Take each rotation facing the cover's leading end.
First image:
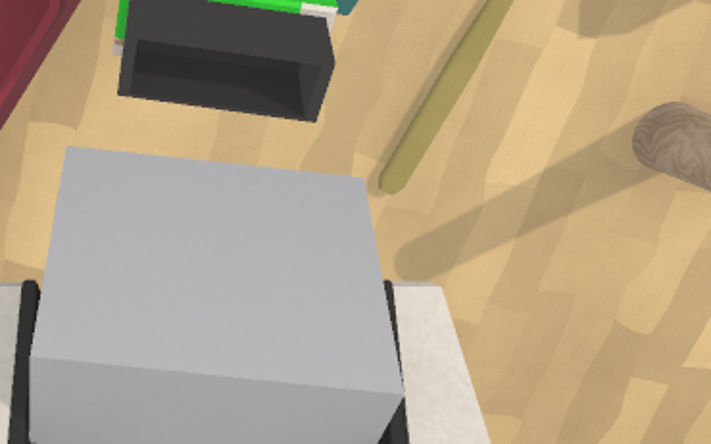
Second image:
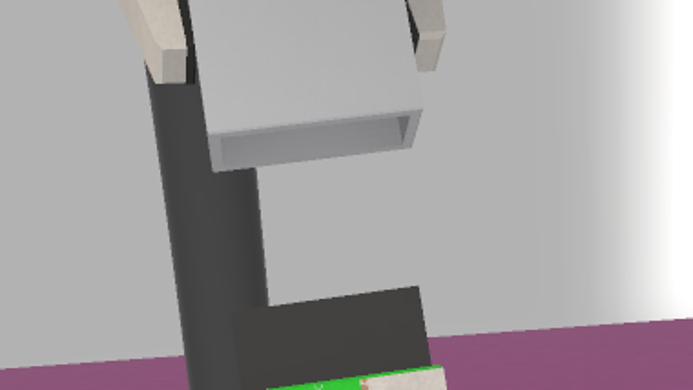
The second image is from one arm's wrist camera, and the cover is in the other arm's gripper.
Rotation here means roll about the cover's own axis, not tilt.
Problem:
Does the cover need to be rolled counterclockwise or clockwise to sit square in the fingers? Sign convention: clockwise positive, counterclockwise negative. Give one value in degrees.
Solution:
9
